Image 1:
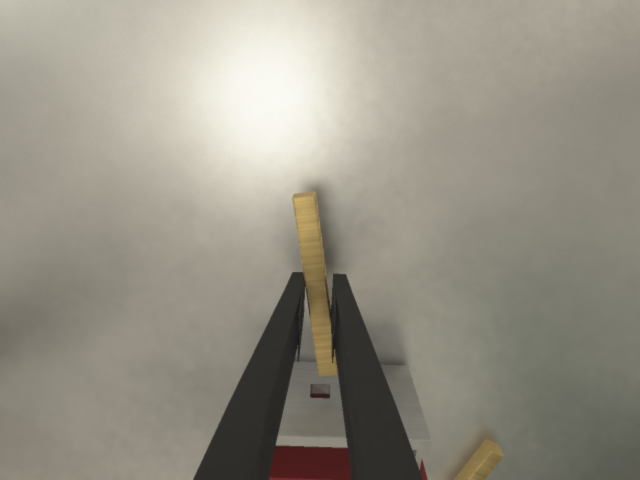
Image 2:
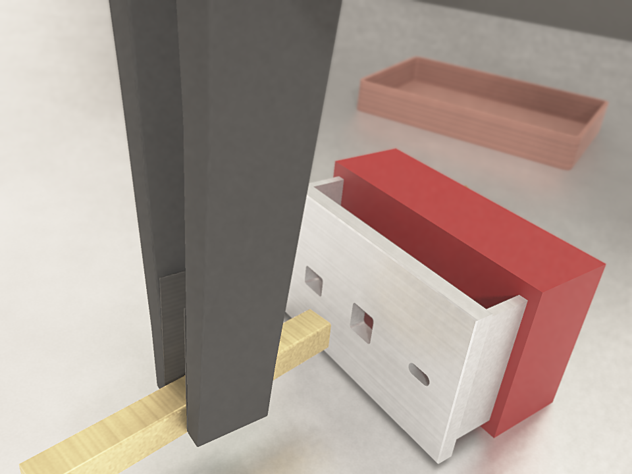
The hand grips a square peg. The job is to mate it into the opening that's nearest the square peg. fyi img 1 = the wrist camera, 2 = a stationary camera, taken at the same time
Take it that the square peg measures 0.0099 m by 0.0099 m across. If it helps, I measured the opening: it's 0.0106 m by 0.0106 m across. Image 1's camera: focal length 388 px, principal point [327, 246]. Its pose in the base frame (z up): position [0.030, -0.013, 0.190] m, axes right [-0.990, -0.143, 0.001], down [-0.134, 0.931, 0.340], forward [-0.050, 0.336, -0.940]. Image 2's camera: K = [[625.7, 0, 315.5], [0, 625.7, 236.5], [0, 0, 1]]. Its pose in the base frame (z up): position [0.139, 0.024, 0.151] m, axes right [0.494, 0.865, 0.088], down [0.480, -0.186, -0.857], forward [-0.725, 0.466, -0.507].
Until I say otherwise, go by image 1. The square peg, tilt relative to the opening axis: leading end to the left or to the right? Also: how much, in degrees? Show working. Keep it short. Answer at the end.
Leading end at [328, 369]
50 mm back along its center line: [315, 279]
If it were straight, that would be at [333, 278]
The difference has a component of 17.5 px to the left
At about 2.17 px/mm, that's 17.5 / 2.17 = 8.1 mm
Its rear end leans asin(8.1 / 50) = 9° that way, so its leading end points to the right
Answer: Right, 9 degrees

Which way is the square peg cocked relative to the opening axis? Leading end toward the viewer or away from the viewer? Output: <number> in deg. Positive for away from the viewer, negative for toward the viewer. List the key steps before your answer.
If it were straight, the square peg would be seen about 53° from end-on
It's seen about 53° from end-on
Its rear end leans 53 - 53 = 0°
Answer: 0

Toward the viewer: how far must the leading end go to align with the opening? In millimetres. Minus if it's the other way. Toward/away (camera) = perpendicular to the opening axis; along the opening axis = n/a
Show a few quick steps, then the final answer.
Image 1: leading end at [328, 369], opening at [320, 390]
Image 2: leading end at [318, 328], opening at [361, 323]
Let g be the gap along the axis, d the offset away from image 1's camera, and s the offset to the right in image 1
s ≈ 3.3 mm
In image 1 it looks 10.4 mm out along the axis: 0.76 g + 0.65 d - 0.01 s = 10.4
In image 2 it looks -3.4 mm across the axis (down is positive): 0.66 d - 0.75 s = -3.4
Solving: g = 14.9 mm, d = -1.4 mm
Answer: -1.4
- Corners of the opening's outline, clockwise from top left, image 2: [353, 301], [374, 319], [369, 345], [349, 327]
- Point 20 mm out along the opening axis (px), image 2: [310, 343]
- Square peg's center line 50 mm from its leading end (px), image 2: [182, 405]
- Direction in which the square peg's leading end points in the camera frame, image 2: [0.71, -0.31, 0.63]
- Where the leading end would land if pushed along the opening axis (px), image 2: [355, 314]
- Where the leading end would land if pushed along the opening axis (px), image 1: [326, 393]
